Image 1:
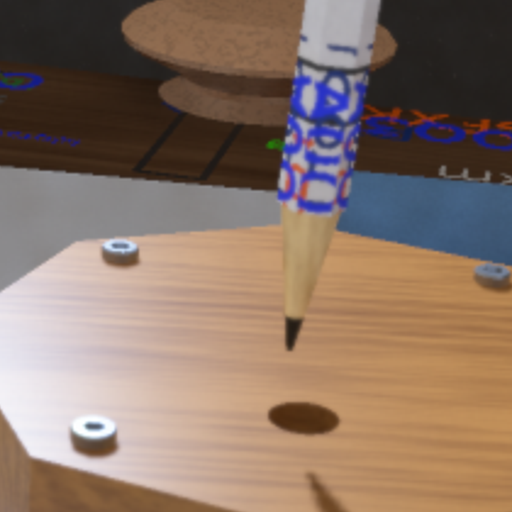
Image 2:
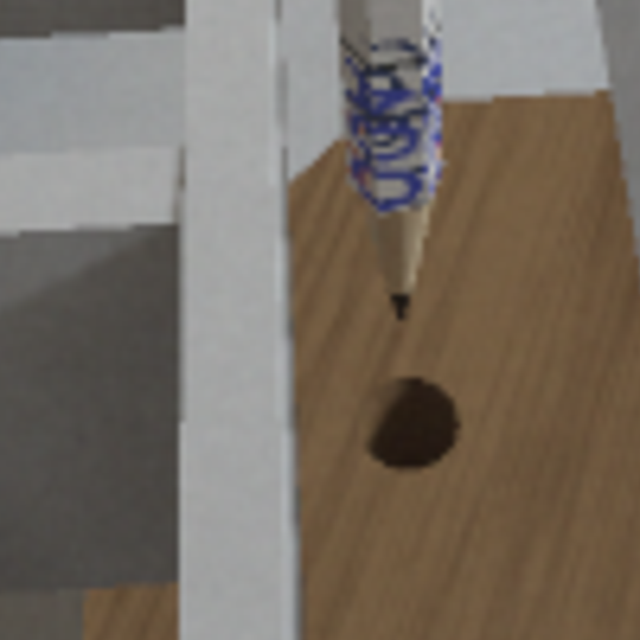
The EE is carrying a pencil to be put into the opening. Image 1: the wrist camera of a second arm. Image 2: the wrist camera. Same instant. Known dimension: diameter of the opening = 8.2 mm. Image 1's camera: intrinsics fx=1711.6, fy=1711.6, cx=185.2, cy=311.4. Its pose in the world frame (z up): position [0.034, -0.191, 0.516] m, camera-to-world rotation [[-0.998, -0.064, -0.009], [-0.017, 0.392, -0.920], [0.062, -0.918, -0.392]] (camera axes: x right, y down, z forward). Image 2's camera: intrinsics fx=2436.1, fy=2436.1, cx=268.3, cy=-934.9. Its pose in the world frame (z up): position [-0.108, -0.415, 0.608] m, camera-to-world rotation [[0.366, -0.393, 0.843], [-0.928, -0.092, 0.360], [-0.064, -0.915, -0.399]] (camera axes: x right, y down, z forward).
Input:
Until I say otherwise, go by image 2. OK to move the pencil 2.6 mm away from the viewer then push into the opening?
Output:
Not yet. That move goes the wrong way. Swing the pencil's rear end 4 deg away from the viewer, pivoting on its lower end. Move the pencil 2.6 mm toward the viewer. Then guide it straight in.
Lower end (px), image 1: (289, 349)
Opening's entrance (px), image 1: (303, 418)
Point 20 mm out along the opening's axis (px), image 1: (320, 253)
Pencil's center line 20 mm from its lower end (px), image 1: (315, 177)
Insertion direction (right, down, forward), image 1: [-0.06, 0.92, 0.39]
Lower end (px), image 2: (401, 317)
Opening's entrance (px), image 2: (408, 423)
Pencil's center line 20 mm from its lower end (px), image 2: (393, 145)
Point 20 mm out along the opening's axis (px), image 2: (397, 243)
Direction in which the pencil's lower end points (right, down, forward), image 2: [0.05, 0.89, 0.46]
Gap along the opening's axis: 8.8 mm
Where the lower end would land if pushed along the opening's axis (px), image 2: (405, 393)
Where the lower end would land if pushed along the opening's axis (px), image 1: (282, 420)
